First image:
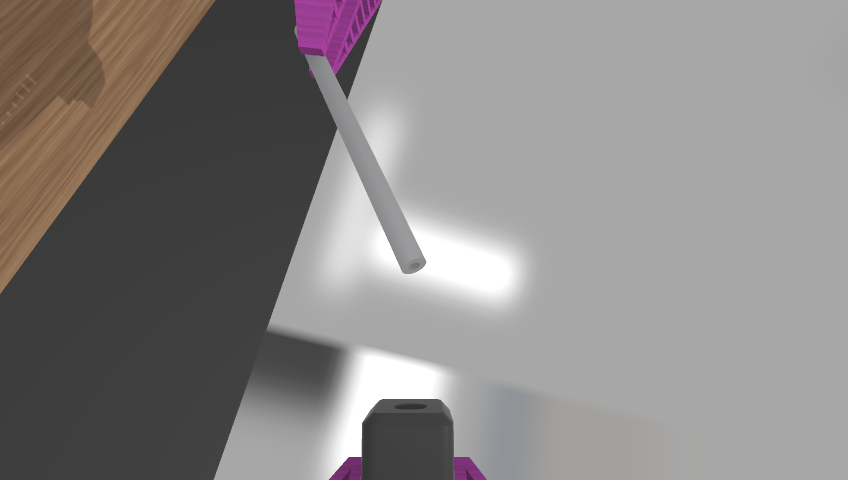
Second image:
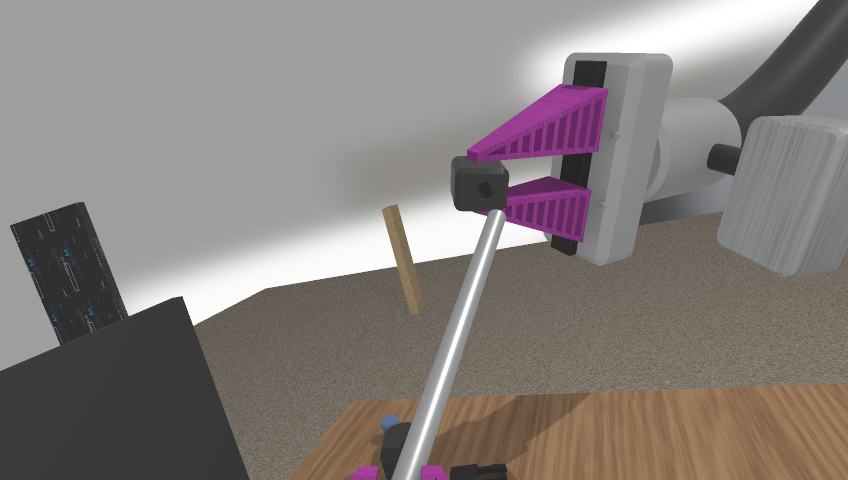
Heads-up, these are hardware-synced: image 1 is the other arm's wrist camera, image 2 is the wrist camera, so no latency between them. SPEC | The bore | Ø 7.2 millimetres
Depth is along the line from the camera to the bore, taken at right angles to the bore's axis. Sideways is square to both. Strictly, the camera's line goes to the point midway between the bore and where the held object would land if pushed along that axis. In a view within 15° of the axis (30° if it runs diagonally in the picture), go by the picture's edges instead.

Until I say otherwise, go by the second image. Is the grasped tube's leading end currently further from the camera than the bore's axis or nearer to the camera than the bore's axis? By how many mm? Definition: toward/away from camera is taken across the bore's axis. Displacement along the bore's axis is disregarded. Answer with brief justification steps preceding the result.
The second image: tip at x=497, y=216, bore at x=485, y=190
The first image: tip at x=414, y=266, bore at x=410, y=406
Let g be the gap along the axis, d the offset away from the second image's camera, and s the offset to the right in the second image
s ≈ -0.4 mm
In the second image it looks 9.5 mm out along the axis: 0.34 g + 0.94 d = 9.5
In the first image it looks 30.7 mm out along the axis: 0.99 g - 0.07 d - 0.14 s = 30.7
Solving: g = 30.9 mm, d = -1.1 mm
Final answer: Nearer, 1.1 mm
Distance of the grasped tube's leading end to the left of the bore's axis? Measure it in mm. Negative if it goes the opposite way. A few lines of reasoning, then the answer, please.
Tip at x=497, y=216, bore at x=485, y=190
Gap along the axis ≈ 30.9 mm
Pushed straight in, it lands at x=483, y=189
Its miss has a component of 1.0 px to the left
Scale that way ≈ 2.5 px/mm
Offset = 1.0 / 2.5 = 0.4 mm
Final answer: 0.4
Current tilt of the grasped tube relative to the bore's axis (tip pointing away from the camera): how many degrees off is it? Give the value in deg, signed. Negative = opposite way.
-12
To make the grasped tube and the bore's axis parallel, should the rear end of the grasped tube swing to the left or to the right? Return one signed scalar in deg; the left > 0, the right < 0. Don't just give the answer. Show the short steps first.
Tip at x=497, y=216
50 mm back along its center line: x=454, y=339
If it were straight, that would be at x=533, y=290
The difference has a component of 96.2 px to the left
At about 3.92 px/mm, that's 96.2 / 3.92 = 24.5 mm
Its rear end leans asin(24.5 / 50) = 29° that way, so its tip points to the right
Final answer: -29
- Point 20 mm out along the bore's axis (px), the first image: x=410, y=313
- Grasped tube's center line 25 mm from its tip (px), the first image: x=378, y=190
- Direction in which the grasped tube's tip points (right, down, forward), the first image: [0.39, 0.77, -0.51]
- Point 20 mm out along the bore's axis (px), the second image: x=493, y=207
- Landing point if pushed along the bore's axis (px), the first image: x=413, y=405
